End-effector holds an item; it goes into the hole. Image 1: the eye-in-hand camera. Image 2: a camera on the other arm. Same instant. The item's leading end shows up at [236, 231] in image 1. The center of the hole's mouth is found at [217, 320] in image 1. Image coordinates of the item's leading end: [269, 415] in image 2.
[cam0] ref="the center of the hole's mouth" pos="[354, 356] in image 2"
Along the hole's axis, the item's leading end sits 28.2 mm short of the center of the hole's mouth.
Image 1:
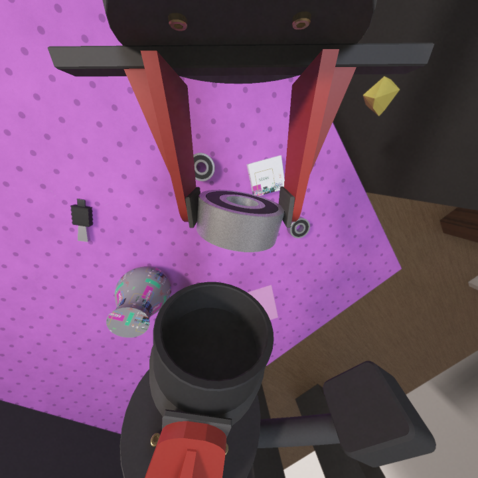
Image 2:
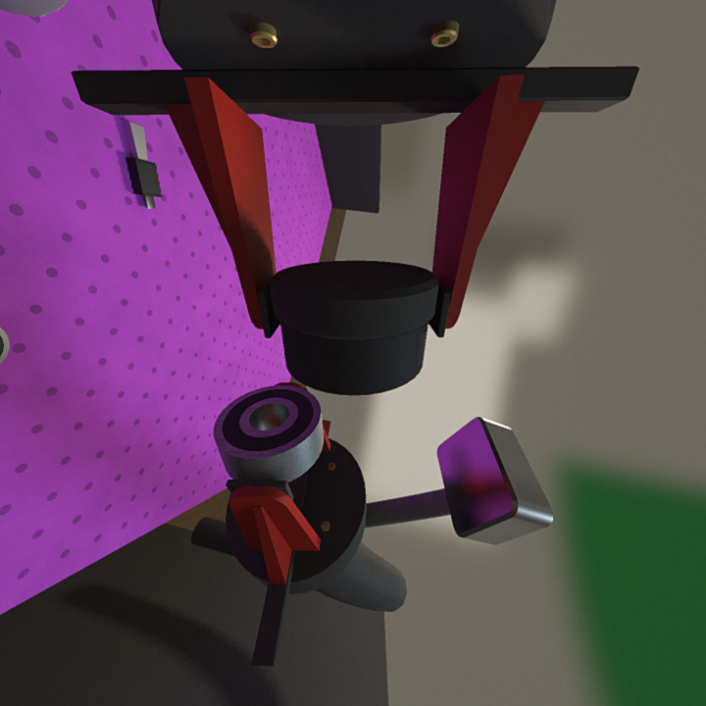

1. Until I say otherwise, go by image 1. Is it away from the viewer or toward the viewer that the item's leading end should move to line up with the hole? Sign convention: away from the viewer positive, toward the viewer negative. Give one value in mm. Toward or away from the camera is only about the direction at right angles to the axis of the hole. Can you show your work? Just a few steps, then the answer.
Image 1: leading end at [236, 231], hole at [217, 320]
Image 2: leading end at [269, 415], hole at [354, 356]
Let g be the gap along the axis, d the offset away from image 1's camera, and s the offset to the right in image 1
s ≈ -0.3 mm
In image 1 it looks 46.1 mm out along the axis: 0.63 g + 0.78 d = 46.1
In image 2 it looks 25.5 mm out along the axis: 0.88 g + 0.02 d + 0.47 s = 25.5
Solving: g = 28.3 mm, d = 36.2 mm
Answer: -36.2
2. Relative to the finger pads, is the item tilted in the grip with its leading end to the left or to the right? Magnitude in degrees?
10 degrees left
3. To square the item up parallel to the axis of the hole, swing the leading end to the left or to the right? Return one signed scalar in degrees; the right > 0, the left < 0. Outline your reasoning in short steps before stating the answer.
Leading end at [236, 231]
10 mm back along its center line: [240, 214]
If it were straight, that would be at [240, 214]
The difference has a component of 0.6 px to the left
At about 1.88 px/mm, that's 0.6 / 1.88 = 0.3 mm
Its back end leans asin(0.3 / 10) = 2° that way, so its leading end points to the right
Answer: -2
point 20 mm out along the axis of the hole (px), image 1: [225, 286]
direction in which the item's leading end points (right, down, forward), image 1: [-0.17, 0.88, 0.44]
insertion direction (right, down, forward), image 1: [-0.21, 0.88, 0.43]
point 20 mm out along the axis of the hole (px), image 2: [354, 398]
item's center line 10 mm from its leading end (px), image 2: [273, 432]
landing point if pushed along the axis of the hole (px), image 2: [258, 358]
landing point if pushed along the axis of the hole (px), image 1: [227, 271]
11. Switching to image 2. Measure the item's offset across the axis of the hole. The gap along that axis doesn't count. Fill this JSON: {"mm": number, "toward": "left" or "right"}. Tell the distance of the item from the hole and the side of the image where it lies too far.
{"mm": 36.0, "toward": "left"}
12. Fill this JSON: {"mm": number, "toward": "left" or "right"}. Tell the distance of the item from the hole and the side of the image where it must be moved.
{"mm": 36.0, "toward": "right"}
